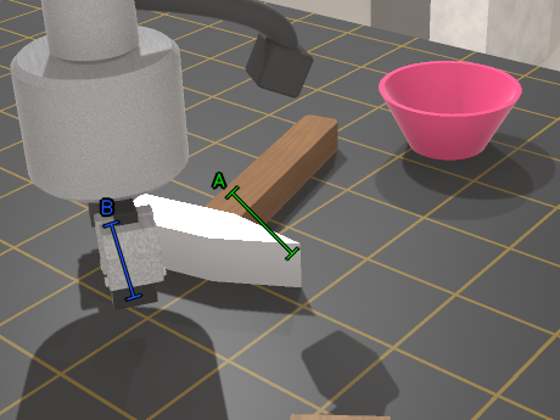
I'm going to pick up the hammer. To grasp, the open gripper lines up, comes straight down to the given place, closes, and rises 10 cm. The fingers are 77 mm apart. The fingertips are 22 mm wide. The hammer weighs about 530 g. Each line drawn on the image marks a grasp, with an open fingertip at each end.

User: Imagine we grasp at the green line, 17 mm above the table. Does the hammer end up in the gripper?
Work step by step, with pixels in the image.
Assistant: Open fingertips: [232, 192] and [292, 253]
Way in: a finger hits the hammer at [274, 243].
Answer: No
